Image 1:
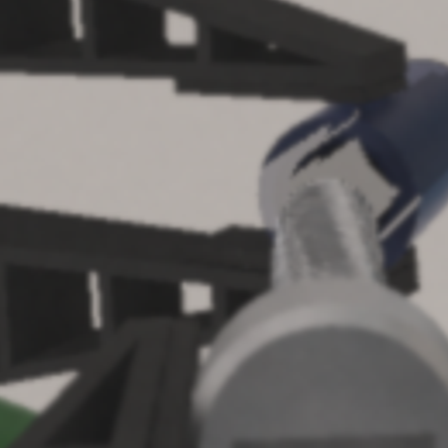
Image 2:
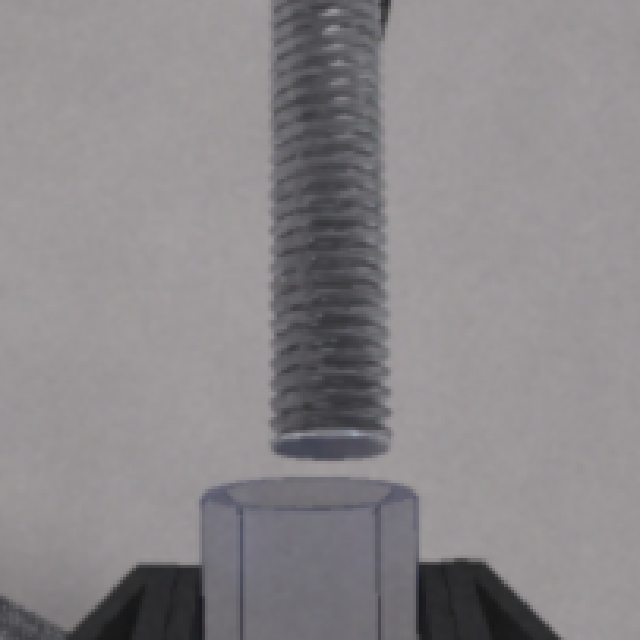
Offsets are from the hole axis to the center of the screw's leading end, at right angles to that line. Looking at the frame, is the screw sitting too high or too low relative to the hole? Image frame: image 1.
Too low

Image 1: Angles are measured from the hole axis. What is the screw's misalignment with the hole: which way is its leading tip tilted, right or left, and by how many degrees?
Left, 18.3 degrees
